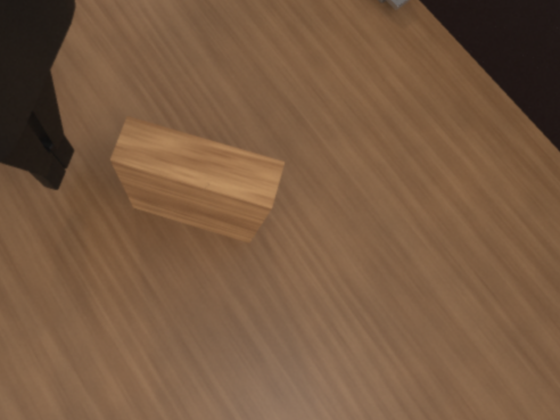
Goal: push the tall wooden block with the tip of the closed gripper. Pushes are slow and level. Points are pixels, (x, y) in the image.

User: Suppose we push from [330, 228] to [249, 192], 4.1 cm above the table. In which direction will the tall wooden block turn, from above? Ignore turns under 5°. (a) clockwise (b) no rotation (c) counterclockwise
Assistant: b
